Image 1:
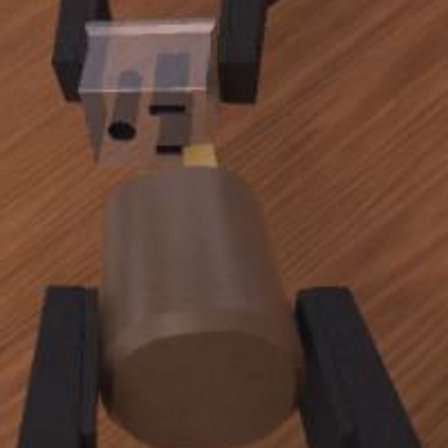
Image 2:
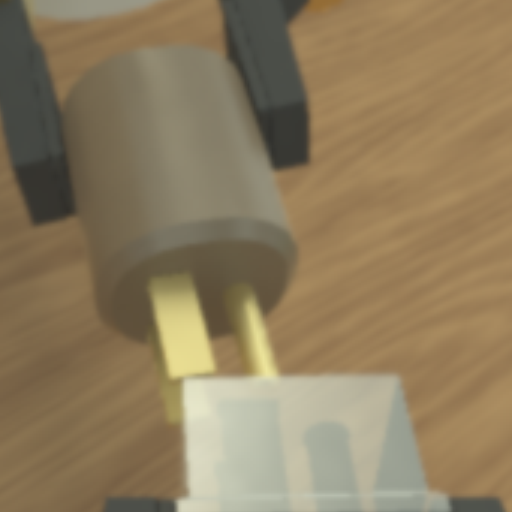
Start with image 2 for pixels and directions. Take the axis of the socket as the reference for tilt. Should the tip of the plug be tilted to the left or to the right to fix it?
The tip should be tilted to the left.
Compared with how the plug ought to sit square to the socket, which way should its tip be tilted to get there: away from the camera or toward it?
Toward it
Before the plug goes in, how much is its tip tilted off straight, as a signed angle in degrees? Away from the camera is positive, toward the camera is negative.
+14°
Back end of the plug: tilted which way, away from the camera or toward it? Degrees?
Toward the camera, 14°
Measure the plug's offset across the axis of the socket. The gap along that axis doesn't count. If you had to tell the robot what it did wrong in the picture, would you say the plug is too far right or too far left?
I'd say it's too far left.
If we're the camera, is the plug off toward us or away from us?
away from us
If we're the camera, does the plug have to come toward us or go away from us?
toward us
